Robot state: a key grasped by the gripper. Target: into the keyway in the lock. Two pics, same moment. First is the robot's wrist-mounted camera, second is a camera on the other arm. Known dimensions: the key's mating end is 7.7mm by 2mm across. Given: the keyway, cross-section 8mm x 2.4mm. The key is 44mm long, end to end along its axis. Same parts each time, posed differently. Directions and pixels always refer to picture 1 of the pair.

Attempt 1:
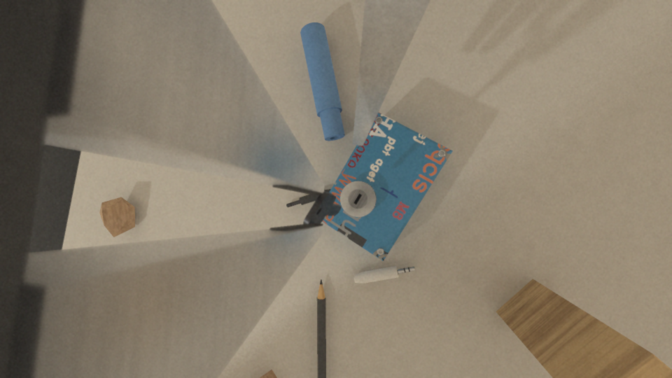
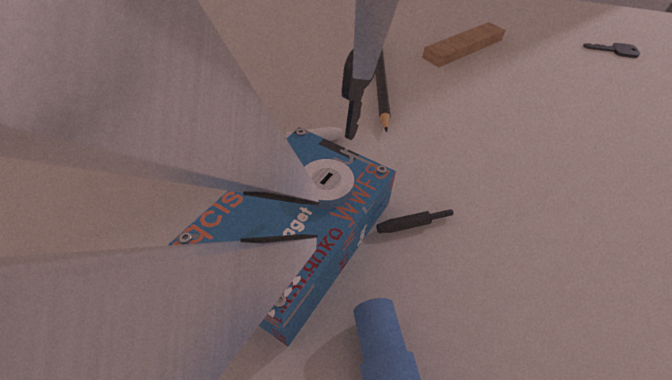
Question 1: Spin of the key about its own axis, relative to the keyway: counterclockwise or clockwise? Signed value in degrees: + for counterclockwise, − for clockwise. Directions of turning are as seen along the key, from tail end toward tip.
-1
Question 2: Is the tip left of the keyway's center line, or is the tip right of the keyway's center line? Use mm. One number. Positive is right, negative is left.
-10.0
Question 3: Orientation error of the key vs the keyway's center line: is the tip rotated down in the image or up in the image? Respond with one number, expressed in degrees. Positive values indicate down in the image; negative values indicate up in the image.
5
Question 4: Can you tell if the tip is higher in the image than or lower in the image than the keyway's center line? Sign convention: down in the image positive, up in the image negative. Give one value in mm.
6.8

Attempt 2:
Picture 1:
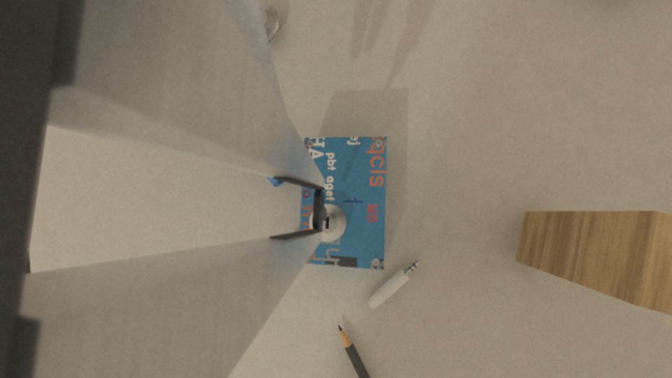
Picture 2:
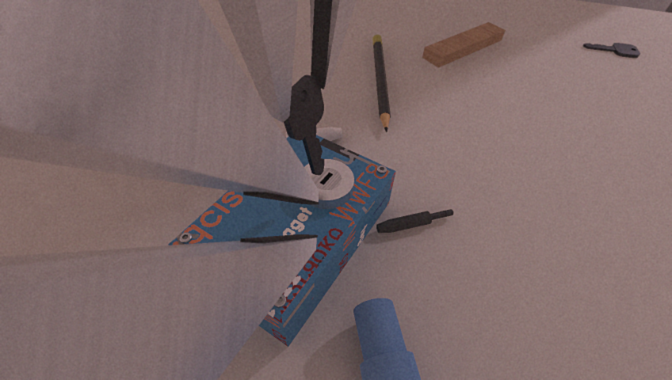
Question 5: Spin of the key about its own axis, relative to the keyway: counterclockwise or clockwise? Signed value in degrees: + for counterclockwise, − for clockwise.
0
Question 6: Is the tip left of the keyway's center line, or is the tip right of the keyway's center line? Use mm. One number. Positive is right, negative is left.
0.4
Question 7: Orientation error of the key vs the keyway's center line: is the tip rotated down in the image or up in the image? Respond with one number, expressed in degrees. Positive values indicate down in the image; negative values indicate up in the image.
6
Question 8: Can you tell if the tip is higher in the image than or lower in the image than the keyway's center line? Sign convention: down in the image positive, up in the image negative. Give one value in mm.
-4.7
